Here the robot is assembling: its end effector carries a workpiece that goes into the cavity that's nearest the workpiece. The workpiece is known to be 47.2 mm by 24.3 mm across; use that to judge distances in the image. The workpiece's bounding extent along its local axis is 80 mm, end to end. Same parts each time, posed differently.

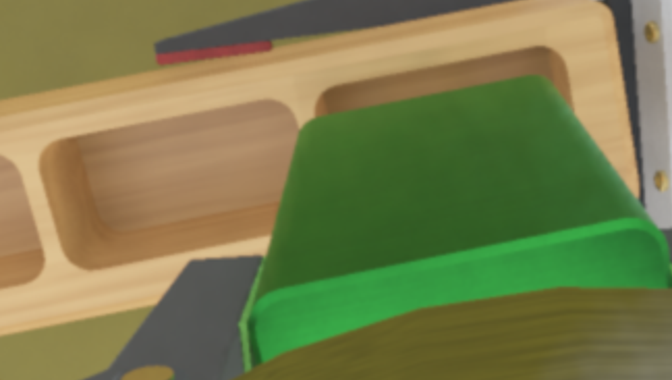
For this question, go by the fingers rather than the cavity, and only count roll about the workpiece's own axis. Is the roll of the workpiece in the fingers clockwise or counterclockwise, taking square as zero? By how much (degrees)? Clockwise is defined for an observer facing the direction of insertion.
Counterclockwise, 8.1°

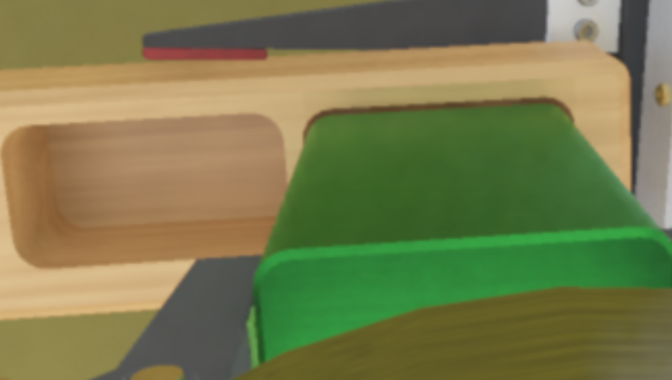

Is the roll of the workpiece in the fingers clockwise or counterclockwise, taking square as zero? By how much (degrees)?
0.0°

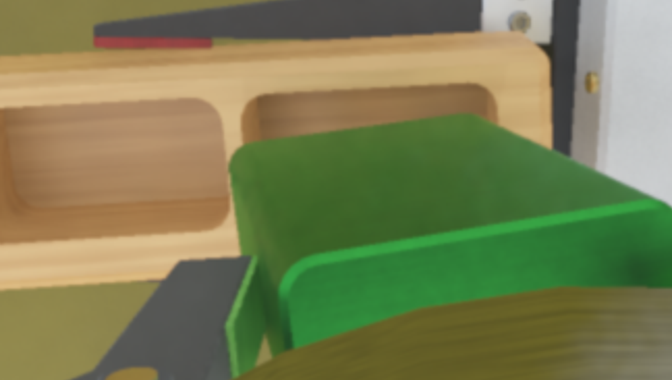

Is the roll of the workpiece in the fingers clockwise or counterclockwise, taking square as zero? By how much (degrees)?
Counterclockwise, 2.8°
